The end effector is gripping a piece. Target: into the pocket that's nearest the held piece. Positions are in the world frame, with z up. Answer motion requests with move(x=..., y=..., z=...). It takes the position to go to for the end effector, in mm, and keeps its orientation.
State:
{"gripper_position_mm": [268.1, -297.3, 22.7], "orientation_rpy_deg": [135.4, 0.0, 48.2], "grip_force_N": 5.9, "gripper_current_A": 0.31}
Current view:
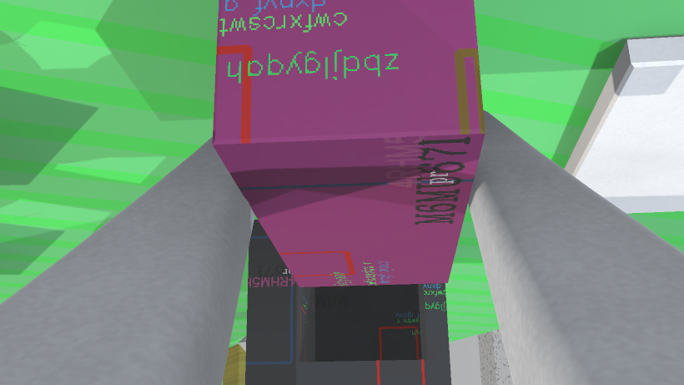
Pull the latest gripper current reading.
0.31 A
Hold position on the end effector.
move(x=268.1, y=-297.3, z=22.7)
